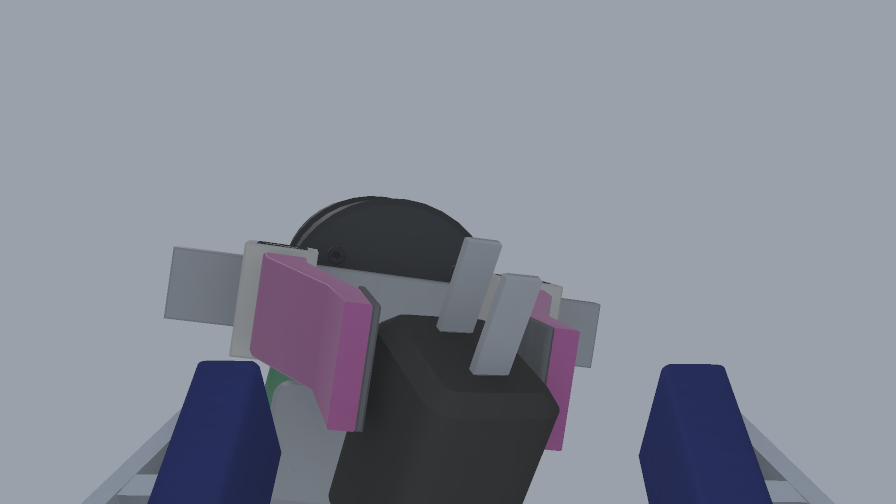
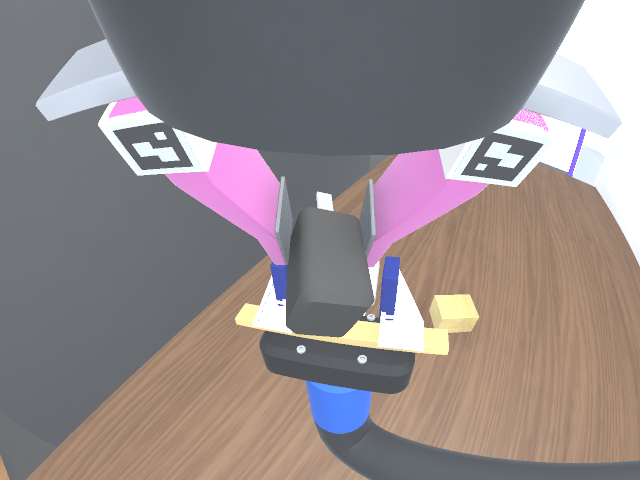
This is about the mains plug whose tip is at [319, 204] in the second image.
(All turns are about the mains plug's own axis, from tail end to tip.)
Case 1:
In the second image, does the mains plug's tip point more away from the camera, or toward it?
away
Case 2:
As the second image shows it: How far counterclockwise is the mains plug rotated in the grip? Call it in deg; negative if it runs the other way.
-17
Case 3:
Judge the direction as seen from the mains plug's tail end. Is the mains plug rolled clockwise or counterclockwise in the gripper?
clockwise
